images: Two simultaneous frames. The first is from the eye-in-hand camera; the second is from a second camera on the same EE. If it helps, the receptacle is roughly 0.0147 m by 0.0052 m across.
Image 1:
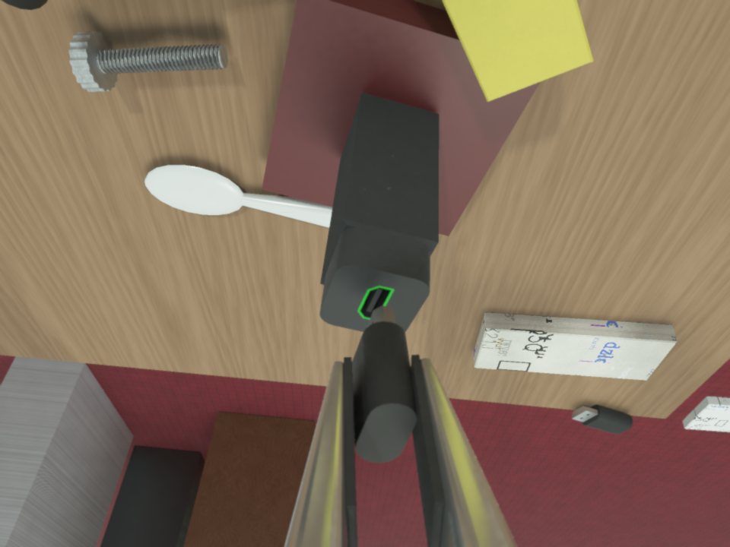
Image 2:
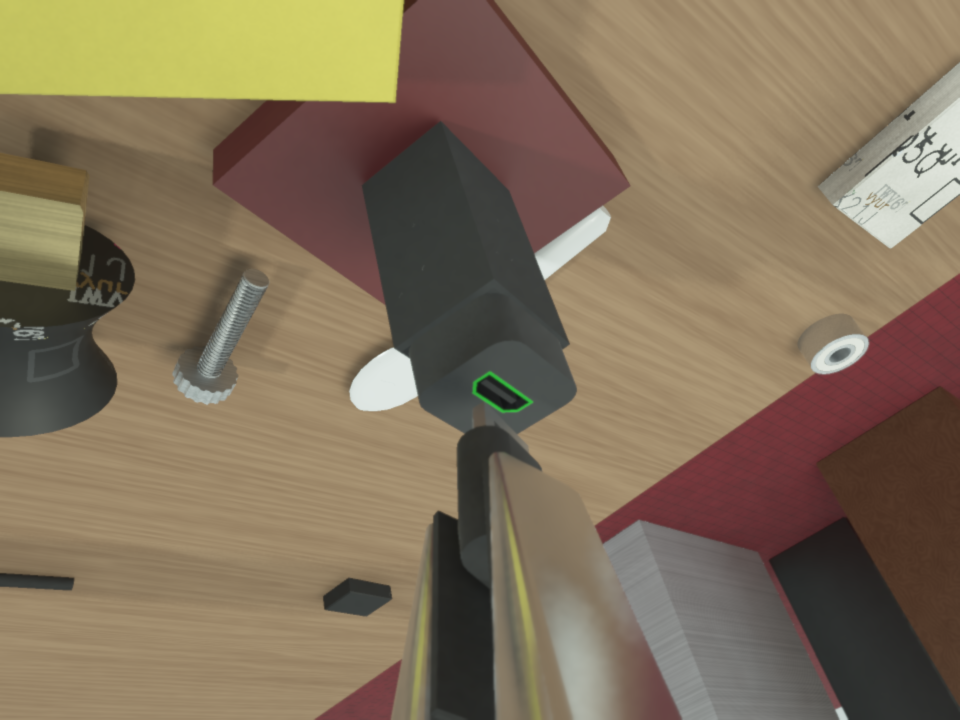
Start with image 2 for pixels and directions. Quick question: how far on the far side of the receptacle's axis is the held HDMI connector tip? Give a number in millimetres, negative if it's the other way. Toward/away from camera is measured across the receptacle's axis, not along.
-4.6
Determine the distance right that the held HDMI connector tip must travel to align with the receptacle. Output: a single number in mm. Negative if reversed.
2.4
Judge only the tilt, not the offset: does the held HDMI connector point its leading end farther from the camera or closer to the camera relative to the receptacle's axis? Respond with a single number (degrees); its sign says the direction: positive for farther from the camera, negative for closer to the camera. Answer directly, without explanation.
18
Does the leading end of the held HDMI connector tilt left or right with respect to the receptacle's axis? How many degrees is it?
7° right
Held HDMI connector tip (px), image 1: (376, 326)
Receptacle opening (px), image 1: (374, 303)
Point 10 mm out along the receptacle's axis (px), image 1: (371, 334)
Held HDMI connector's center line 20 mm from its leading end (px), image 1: (381, 382)
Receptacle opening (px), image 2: (499, 394)
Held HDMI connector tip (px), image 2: (497, 428)
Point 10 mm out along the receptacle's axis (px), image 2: (511, 434)
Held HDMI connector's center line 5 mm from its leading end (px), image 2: (498, 445)
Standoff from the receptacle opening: 10.8 mm
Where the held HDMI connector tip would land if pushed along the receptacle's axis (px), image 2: (484, 385)
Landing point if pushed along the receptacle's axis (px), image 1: (378, 292)
